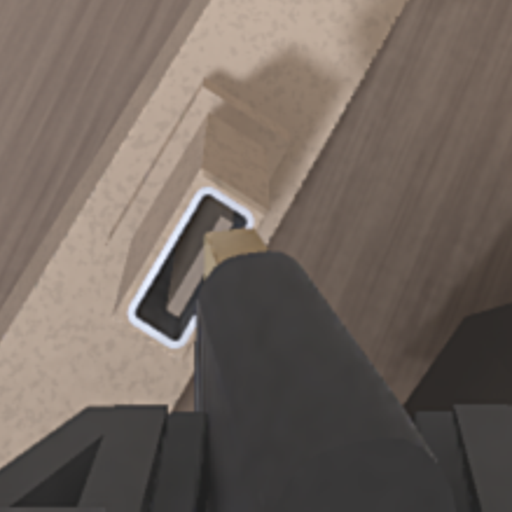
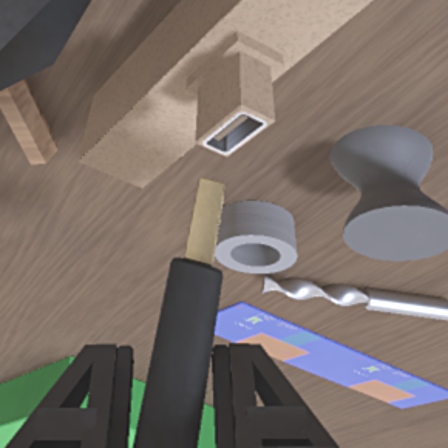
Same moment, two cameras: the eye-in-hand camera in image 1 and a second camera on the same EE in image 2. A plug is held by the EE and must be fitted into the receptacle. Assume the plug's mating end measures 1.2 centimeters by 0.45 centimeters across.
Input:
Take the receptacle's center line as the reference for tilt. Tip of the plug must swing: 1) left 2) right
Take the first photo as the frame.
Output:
2
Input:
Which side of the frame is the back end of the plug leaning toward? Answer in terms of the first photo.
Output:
Right
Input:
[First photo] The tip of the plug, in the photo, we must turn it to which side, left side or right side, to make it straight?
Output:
right
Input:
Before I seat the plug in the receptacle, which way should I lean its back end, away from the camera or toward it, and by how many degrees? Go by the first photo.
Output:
Away from the camera, by 16.0 degrees.
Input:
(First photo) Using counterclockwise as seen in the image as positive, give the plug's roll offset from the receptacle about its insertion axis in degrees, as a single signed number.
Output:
32.5
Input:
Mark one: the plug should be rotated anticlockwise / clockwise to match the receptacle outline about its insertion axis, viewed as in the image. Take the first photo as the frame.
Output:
clockwise
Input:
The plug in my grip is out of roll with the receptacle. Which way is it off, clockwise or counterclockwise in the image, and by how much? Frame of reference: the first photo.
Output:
Counterclockwise, by 32.5°.
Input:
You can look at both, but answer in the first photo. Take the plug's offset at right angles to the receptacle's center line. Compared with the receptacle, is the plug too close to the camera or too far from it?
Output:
Too close
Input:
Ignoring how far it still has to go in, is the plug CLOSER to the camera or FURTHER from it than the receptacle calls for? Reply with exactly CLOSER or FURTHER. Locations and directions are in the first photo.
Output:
CLOSER
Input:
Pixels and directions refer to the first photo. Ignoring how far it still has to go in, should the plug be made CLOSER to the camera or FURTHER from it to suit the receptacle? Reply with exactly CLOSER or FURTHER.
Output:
FURTHER
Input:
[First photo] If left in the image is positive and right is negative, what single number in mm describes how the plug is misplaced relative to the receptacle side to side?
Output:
-3.8 mm
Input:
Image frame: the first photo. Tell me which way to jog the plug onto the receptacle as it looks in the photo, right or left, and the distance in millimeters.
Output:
Left, 3.8 millimeters
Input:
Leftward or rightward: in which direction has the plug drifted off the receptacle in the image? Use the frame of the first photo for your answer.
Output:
Rightward
